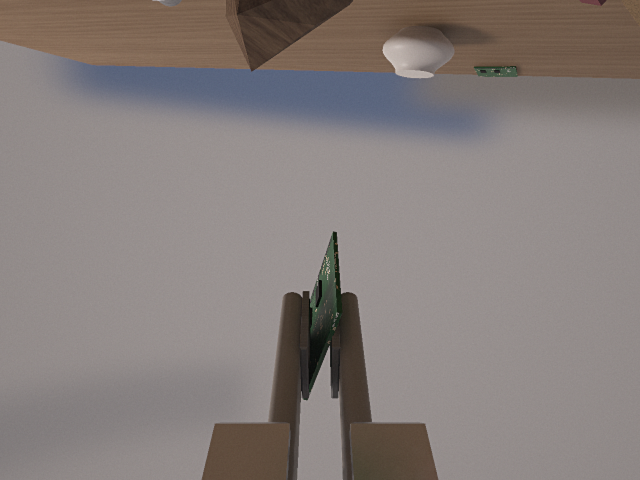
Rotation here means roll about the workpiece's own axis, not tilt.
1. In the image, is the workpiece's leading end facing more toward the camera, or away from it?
away
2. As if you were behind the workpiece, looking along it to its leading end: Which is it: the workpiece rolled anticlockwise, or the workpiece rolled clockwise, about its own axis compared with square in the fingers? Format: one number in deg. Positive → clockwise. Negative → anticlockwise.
15
